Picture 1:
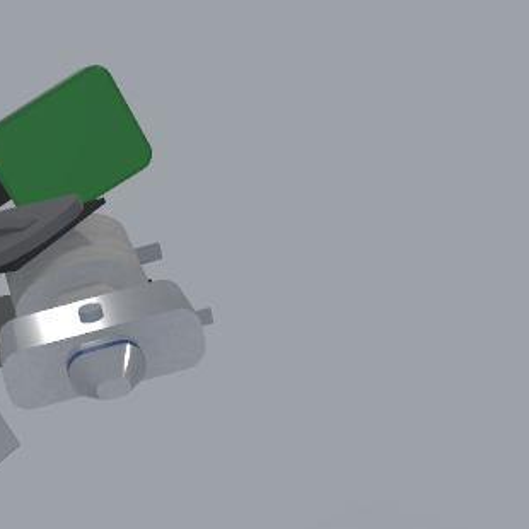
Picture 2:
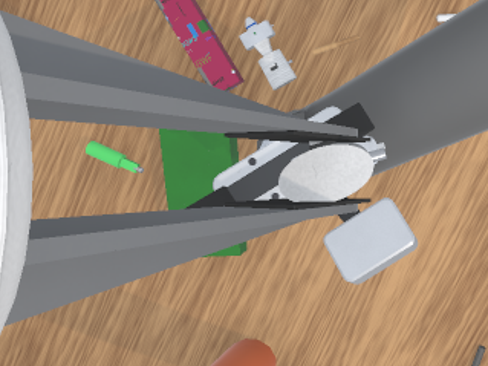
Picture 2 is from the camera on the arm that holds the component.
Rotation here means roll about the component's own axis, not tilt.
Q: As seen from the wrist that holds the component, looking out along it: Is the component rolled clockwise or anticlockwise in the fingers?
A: anticlockwise
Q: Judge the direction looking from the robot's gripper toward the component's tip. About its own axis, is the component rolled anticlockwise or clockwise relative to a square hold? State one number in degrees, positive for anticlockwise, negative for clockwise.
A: 16
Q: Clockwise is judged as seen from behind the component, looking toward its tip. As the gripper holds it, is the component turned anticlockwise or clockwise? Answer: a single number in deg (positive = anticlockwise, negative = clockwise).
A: 16
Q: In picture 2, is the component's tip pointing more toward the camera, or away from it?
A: away
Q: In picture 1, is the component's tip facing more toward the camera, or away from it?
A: toward
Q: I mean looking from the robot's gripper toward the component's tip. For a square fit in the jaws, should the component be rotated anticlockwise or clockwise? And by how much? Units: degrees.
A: 16° clockwise
